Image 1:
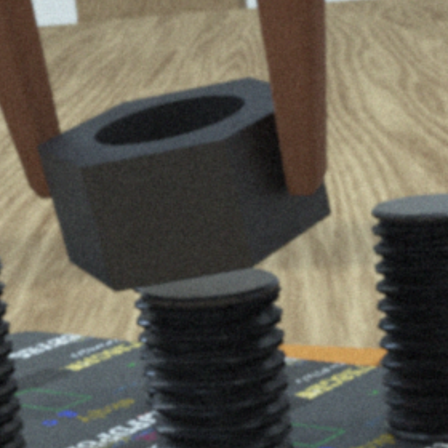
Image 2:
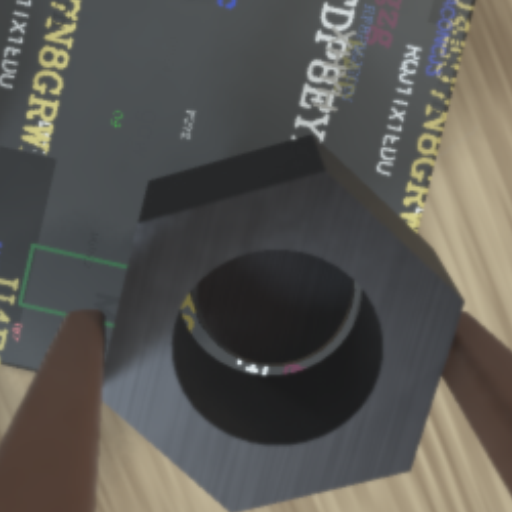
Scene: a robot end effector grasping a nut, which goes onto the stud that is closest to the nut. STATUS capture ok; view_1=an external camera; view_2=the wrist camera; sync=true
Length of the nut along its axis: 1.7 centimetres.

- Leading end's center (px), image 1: (199, 239)
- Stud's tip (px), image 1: (209, 281)
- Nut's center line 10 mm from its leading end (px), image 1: (181, 169)
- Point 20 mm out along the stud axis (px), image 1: (195, 134)
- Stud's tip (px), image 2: (274, 287)
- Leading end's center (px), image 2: (269, 290)
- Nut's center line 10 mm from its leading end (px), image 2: (273, 323)
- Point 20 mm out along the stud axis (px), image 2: (299, 323)
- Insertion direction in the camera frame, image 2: [0.00, -0.08, 1.00]
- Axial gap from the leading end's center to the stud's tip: 0.57 cm
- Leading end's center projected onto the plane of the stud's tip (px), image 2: (263, 281)
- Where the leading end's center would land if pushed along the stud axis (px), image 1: (203, 280)

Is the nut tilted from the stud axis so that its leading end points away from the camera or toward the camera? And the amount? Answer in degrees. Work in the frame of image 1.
7 degrees away

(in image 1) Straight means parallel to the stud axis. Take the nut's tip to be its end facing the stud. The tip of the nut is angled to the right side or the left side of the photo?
It is angled to the right side.

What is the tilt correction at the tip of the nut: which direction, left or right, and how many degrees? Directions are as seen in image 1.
Left, 8°

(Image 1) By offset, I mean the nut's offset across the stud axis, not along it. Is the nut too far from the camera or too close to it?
Too far from the camera, by 1.2 mm.

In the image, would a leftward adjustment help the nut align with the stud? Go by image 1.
No

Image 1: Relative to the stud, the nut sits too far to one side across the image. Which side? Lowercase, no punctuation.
left
